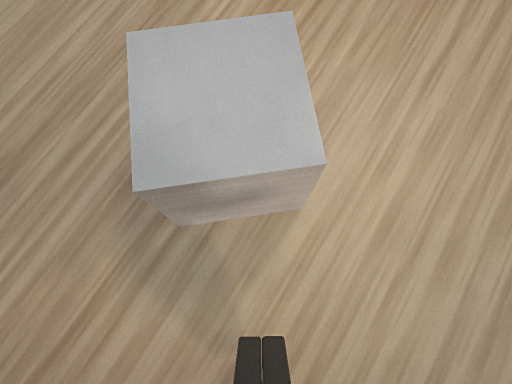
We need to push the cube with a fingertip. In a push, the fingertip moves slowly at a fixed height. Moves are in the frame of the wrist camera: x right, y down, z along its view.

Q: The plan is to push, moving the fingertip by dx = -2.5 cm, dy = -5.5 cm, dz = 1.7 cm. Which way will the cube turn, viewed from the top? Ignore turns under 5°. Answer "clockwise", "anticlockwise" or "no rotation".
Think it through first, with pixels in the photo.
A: The push goes from [261, 371] to [194, 198].
In the photo, it goes mostly up.
The center of mass is at [228, 134]. Projected to the push's height, it's at [231, 148].
The push's line passes left of the center of mass.
Pushing up, left of the center of mass, turns it clockwise.
Answer: clockwise
